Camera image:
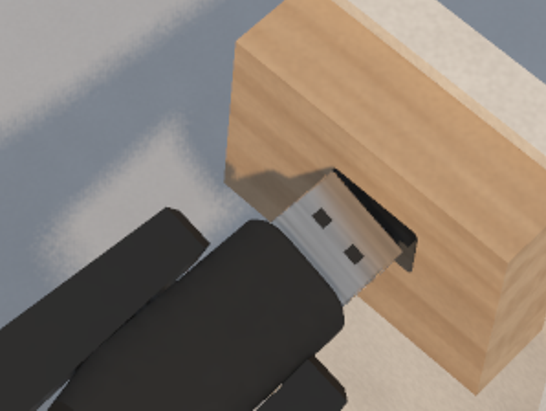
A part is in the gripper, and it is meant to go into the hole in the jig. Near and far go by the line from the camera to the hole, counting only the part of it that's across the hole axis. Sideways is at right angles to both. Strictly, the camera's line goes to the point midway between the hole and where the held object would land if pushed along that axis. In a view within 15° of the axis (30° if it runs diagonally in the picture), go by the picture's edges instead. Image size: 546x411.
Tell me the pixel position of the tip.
(357, 221)
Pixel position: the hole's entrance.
(372, 220)
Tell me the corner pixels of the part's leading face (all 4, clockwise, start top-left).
(333, 168), (404, 250), (382, 272), (311, 192)
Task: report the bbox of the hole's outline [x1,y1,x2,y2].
[327, 165, 418, 275]
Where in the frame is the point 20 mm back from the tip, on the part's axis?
(223, 337)
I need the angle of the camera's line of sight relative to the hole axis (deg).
64°
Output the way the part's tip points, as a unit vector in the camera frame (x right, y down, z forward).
[0.68, -0.49, 0.54]
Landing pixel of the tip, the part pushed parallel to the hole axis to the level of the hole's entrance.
(365, 213)
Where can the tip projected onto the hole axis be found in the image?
(364, 227)
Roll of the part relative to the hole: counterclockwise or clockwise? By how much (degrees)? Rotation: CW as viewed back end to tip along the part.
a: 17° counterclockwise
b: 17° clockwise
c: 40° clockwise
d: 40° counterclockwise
b
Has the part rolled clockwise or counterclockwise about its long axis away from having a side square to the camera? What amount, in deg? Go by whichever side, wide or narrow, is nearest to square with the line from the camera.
Counterclockwise, 3°
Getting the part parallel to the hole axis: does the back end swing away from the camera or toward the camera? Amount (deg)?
Away, 2°
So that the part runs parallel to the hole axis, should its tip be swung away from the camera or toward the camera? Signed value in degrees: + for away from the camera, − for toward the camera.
-2
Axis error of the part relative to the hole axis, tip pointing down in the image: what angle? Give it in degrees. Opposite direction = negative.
1
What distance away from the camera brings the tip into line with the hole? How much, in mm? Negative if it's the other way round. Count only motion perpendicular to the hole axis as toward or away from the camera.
0
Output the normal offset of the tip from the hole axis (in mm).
1 mm
